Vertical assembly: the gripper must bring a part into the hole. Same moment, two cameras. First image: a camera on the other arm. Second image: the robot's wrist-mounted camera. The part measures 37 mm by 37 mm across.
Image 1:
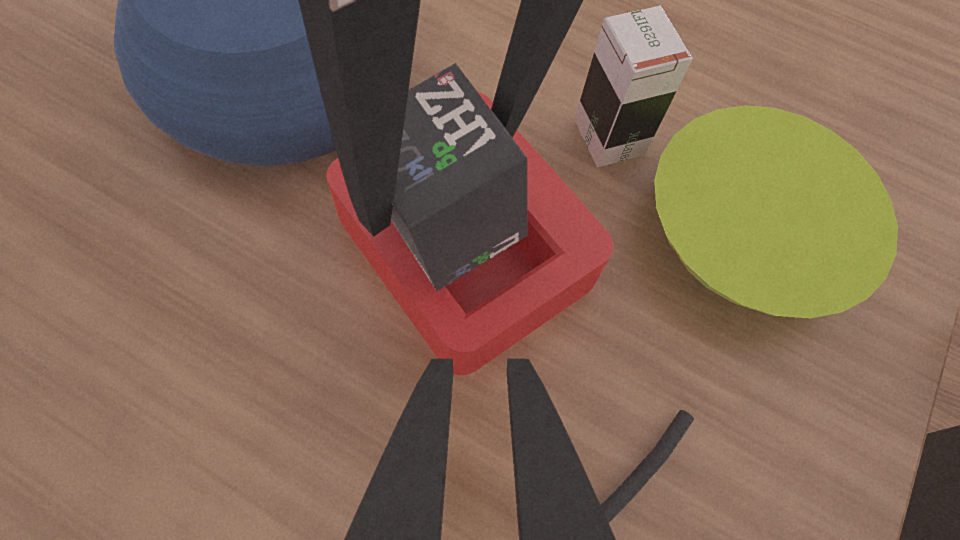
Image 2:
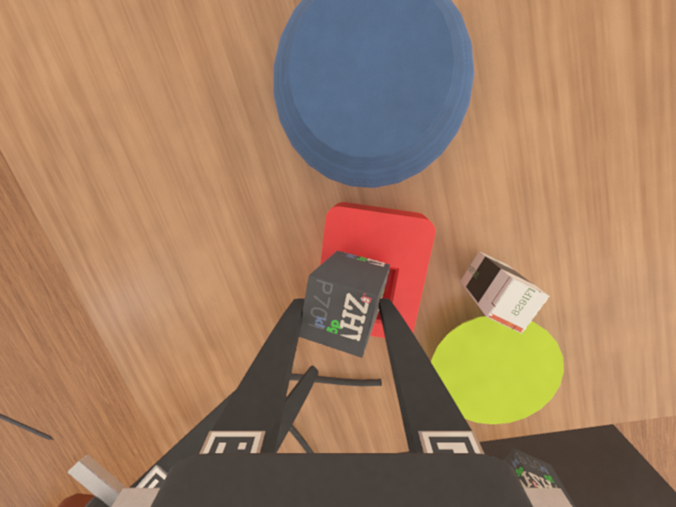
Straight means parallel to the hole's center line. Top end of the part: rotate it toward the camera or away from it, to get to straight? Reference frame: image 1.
Away
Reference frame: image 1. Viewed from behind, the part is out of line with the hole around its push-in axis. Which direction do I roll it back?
Counterclockwise
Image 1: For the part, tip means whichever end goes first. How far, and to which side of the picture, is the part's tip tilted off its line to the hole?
7° to the right
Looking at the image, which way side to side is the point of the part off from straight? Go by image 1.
Right
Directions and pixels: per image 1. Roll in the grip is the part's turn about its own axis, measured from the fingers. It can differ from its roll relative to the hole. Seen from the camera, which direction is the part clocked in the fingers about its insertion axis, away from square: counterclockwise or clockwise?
clockwise
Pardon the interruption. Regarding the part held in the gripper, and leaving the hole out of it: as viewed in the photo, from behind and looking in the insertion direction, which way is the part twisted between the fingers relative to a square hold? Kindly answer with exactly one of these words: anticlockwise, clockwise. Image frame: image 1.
clockwise
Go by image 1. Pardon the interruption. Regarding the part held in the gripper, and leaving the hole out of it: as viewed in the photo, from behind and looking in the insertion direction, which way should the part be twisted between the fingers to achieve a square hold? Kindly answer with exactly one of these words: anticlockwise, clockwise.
anticlockwise
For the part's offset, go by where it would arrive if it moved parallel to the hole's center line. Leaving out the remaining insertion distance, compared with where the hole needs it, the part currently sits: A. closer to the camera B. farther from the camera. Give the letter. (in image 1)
B
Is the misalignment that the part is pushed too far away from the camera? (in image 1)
Yes
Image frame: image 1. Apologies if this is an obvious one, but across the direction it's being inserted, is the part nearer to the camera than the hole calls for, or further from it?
further
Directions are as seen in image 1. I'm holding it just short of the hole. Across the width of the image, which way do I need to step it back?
To the right.
